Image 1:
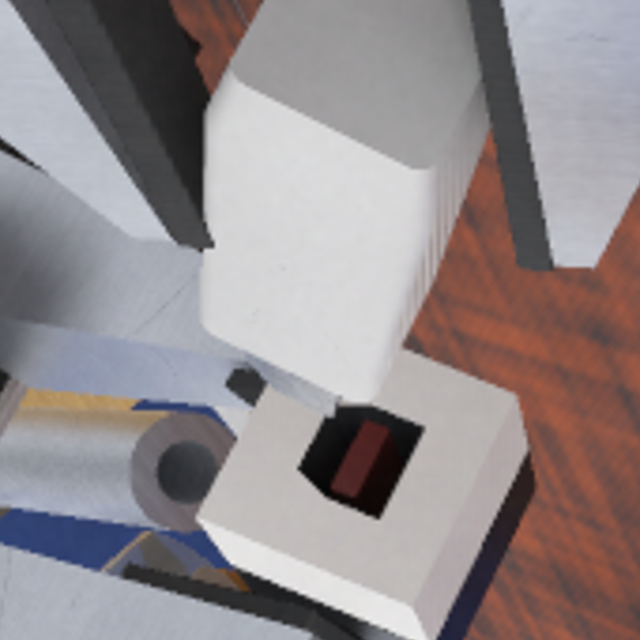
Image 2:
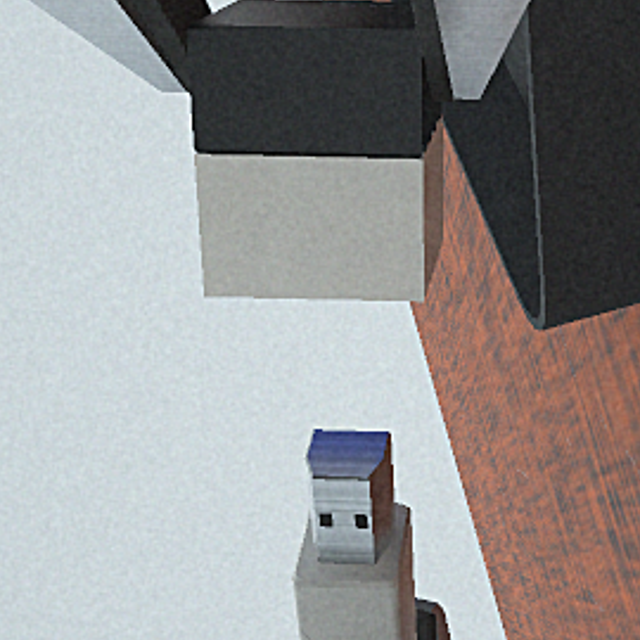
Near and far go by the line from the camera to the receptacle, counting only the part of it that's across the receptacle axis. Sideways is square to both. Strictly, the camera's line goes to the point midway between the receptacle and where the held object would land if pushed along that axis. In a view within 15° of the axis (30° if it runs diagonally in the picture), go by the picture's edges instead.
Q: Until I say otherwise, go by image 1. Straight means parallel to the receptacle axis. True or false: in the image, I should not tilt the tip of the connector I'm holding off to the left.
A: True

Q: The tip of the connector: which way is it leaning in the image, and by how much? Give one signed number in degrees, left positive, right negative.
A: 9°

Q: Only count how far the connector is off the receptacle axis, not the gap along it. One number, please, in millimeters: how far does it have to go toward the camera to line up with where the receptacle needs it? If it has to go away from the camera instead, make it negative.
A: +1.4 mm

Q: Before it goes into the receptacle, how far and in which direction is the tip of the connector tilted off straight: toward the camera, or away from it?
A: 11° away from the camera

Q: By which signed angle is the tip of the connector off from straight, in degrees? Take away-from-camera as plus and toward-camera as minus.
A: +11°
